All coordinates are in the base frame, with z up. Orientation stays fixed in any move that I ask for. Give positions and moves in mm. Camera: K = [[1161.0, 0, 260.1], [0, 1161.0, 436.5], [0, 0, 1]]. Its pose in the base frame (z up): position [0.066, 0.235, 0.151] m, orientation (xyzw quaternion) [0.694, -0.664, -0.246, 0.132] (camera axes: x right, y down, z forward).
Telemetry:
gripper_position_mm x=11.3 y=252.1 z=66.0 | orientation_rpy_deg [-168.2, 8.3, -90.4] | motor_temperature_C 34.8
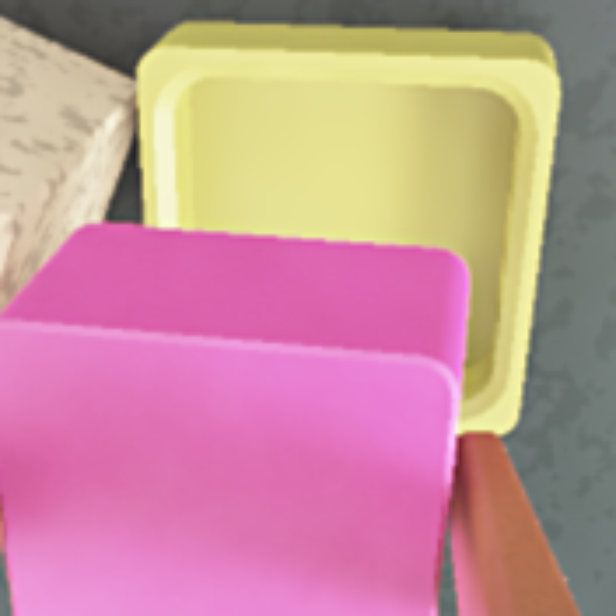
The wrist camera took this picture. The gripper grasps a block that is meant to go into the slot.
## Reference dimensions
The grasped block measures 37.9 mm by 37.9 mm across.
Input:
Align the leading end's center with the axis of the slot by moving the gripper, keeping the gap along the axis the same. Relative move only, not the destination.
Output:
x=0.5 y=-3.0 z=0.0
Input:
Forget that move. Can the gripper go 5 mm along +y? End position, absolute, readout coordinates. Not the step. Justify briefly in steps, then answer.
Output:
Now at x=11.3 y=252.1 z=66.0
Move by x=0.0 y=5.0 z=0.0
x: 11.3 + 0.0 = 11.3
y: 252.1 + 5.0 = 257.1
z: 66.0 + 0.0 = 66.0
So: x=11.3 y=257.1 z=66.0
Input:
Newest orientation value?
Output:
[-168.2, 8.3, -90.4]
